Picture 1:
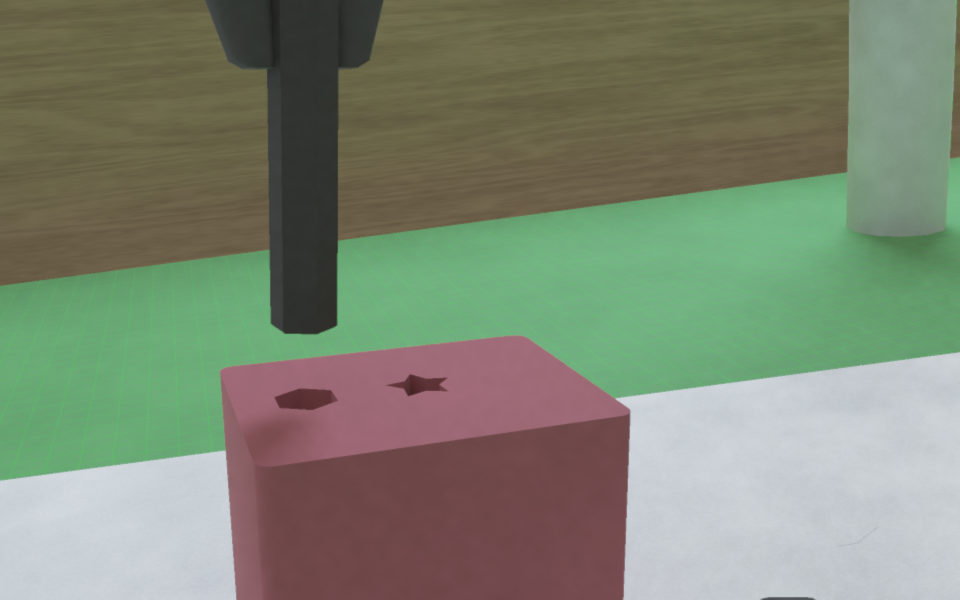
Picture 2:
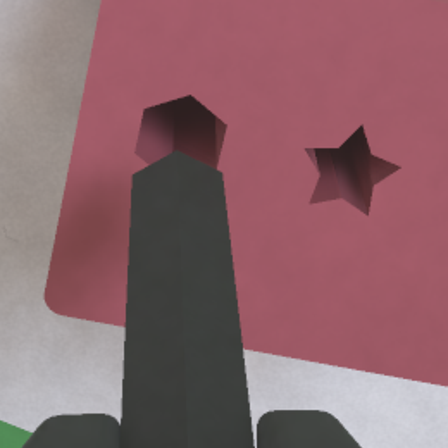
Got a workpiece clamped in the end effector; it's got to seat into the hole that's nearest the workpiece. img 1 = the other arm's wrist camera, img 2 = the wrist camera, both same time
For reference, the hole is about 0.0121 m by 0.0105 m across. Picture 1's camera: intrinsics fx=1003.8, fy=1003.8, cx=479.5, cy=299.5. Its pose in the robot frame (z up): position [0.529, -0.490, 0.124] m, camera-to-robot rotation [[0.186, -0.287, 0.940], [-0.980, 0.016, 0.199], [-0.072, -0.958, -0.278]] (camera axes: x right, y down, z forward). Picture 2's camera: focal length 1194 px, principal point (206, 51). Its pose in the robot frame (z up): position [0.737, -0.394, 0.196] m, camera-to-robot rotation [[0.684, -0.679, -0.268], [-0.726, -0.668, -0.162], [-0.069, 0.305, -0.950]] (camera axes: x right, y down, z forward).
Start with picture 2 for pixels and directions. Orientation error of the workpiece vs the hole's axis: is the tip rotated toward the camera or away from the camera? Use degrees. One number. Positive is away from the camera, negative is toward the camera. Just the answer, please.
-1
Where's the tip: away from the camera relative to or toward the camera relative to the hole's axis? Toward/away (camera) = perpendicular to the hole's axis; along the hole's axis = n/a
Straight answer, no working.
away
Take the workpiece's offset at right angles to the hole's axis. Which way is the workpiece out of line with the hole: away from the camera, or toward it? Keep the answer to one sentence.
It is out of line away from the camera.
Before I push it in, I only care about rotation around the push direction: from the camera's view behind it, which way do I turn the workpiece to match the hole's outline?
Clockwise
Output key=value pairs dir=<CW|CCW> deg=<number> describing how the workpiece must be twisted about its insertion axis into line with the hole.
dir=CW deg=13
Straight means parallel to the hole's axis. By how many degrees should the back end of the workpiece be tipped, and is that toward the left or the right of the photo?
2°, toward the left.
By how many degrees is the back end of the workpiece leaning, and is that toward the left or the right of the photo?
2°, toward the right.
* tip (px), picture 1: (304, 326)
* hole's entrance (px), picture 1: (305, 398)
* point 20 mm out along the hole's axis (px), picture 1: (300, 291)
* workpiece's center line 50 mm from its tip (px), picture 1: (302, 32)
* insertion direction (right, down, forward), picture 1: [0.00, 0.97, 0.25]
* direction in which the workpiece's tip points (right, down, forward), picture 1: [-0.04, 0.97, 0.26]
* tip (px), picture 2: (177, 195)
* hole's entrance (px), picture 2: (180, 139)
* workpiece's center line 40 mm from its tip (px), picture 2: (185, 420)
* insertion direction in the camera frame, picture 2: [0.00, -0.32, 0.95]
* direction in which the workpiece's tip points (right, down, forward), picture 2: [-0.04, -0.34, 0.94]
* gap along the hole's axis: 13.9 mm
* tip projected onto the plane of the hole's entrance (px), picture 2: (179, 146)
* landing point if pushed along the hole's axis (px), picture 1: (307, 400)
